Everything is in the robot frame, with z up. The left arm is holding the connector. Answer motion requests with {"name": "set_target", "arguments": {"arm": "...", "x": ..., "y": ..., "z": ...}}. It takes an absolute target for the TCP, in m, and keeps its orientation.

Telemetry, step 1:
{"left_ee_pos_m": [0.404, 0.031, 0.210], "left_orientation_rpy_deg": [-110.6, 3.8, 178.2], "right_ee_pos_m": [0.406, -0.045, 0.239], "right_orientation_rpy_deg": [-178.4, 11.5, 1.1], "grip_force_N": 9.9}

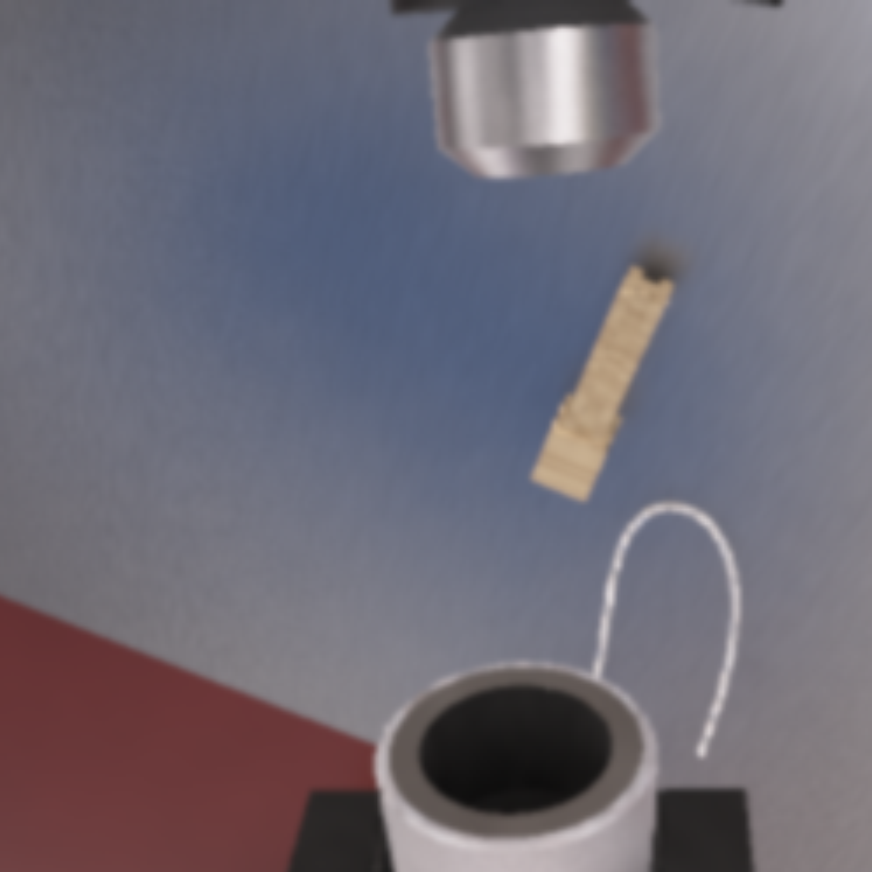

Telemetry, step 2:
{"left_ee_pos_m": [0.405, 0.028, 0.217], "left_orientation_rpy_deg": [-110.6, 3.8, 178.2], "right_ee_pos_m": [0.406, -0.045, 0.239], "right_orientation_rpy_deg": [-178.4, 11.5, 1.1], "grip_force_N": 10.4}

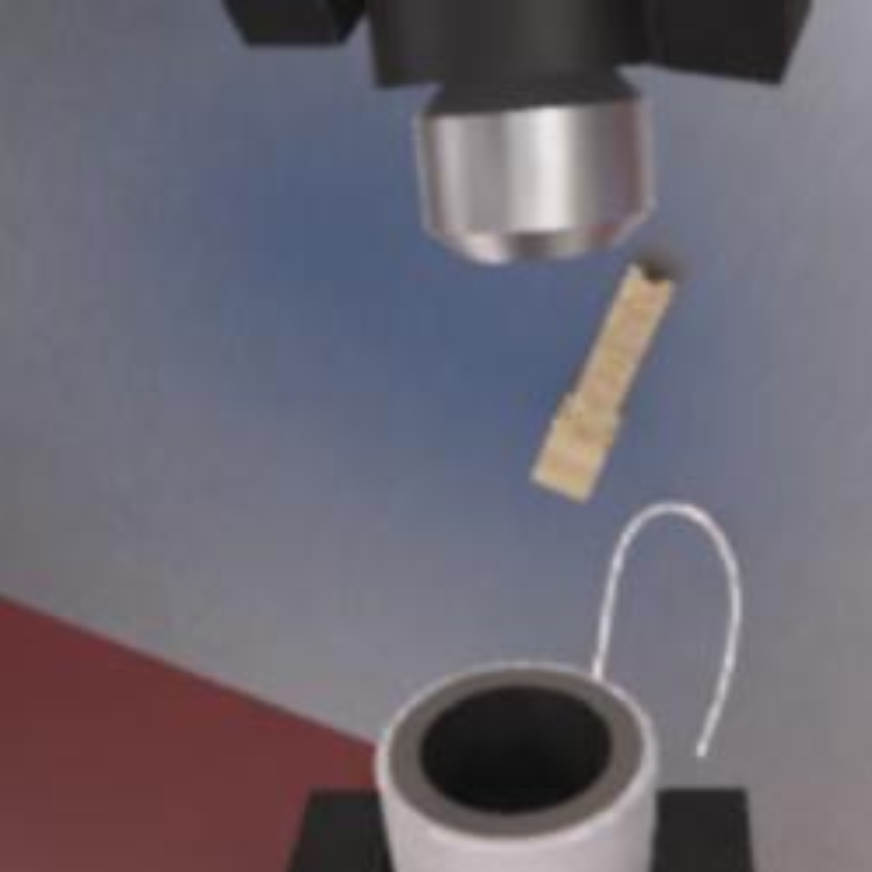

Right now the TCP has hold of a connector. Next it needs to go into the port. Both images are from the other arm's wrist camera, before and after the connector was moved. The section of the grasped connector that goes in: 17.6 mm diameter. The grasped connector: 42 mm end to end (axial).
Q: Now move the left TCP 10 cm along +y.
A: {"name": "set_target", "arguments": {"arm": "left", "x": 0.405, "y": 0.128, "z": 0.217}}
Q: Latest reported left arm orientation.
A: [-110.6, 3.8, 178.2]
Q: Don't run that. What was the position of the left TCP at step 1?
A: [0.404, 0.031, 0.210]
